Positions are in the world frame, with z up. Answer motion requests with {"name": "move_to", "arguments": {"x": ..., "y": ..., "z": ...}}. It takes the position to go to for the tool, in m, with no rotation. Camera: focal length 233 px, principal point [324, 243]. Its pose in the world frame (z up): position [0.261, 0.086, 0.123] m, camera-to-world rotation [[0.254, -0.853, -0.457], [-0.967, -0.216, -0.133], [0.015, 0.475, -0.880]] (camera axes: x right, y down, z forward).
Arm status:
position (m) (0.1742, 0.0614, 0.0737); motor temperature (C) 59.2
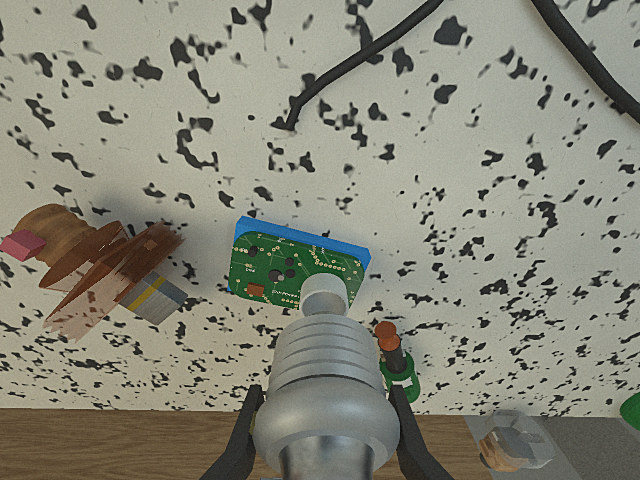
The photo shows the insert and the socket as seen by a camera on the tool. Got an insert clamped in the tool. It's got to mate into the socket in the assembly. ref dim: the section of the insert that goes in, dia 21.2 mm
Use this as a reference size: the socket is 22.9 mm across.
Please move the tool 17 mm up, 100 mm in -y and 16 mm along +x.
{"name": "move_to", "arguments": {"x": 0.1902, "y": -0.0386, "z": 0.0907}}
